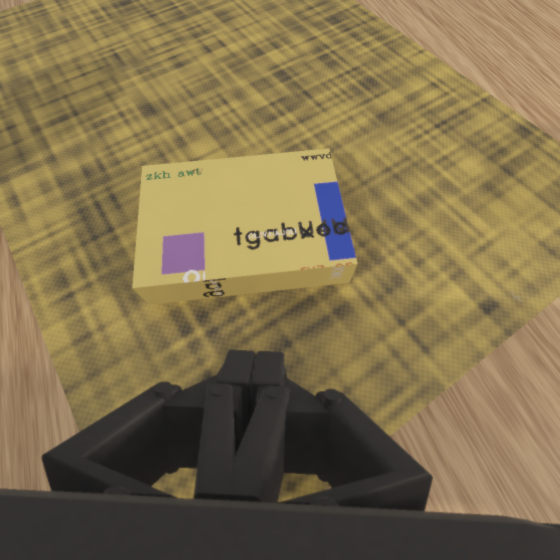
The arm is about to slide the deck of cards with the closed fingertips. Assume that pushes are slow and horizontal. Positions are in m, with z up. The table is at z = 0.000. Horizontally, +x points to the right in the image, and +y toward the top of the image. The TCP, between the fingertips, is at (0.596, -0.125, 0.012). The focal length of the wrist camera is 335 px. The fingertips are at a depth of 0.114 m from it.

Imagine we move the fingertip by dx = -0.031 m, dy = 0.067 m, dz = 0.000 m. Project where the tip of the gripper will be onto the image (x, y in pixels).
(187, 218)

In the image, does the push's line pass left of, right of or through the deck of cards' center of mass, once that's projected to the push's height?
Left of it

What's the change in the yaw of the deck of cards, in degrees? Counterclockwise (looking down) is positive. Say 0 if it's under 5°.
-35

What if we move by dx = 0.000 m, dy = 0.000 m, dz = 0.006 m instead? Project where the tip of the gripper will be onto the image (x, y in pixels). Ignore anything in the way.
(254, 378)

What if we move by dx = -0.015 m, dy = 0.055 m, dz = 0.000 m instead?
(223, 243)
